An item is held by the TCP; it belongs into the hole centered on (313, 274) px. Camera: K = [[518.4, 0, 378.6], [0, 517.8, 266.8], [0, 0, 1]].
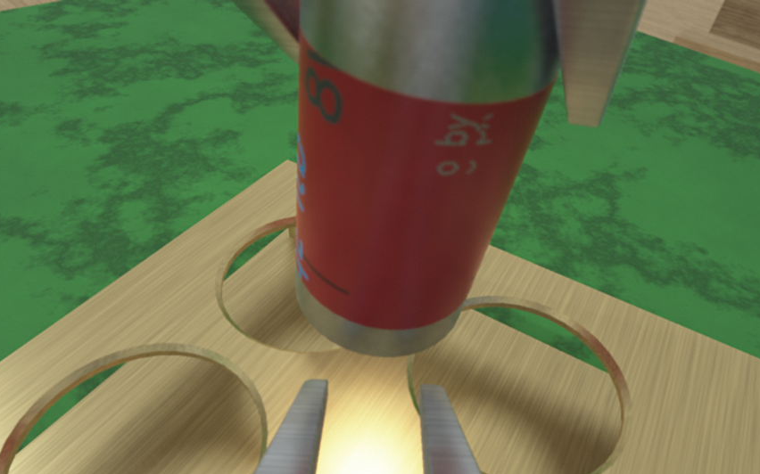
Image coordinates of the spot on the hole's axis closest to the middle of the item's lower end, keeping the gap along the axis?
(312, 255)

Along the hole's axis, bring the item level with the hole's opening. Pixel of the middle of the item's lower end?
(377, 308)

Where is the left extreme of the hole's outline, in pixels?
(221, 273)

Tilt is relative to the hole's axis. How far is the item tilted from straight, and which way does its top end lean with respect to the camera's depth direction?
3.1 degrees, top end toward the camera

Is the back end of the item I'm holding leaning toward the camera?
Yes.

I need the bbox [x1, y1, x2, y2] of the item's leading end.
[301, 235, 454, 354]

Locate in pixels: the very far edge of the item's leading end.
(377, 235)

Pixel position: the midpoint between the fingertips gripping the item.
(443, 92)

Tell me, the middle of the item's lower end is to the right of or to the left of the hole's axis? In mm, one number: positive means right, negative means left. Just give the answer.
21.3

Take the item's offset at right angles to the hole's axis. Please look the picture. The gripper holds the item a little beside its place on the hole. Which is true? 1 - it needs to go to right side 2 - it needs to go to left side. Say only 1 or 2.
2

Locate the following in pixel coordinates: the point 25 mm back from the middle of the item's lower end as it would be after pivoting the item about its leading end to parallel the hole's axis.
(384, 228)

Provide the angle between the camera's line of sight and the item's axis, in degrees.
40.4

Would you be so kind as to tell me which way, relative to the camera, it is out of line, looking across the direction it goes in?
Toward the camera

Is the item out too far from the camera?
No

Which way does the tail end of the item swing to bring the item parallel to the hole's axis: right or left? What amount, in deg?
4.1° left

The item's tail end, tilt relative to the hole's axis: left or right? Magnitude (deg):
4.1° right

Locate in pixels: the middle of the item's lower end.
(379, 289)

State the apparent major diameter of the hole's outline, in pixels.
183

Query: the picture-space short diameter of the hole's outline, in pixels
130
